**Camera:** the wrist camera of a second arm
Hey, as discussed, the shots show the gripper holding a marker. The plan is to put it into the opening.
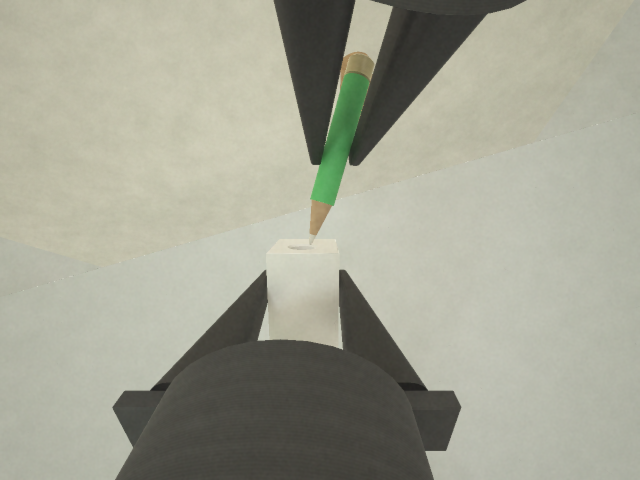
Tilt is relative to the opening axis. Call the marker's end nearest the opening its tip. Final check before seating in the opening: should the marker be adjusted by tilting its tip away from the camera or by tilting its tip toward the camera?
It should be adjusted by tilting its tip 2° away from the camera.
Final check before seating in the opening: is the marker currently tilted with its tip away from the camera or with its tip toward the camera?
It is tilted with its tip 2° toward the camera.
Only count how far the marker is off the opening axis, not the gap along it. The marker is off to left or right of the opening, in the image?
Right
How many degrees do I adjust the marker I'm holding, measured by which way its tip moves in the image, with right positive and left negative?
16°
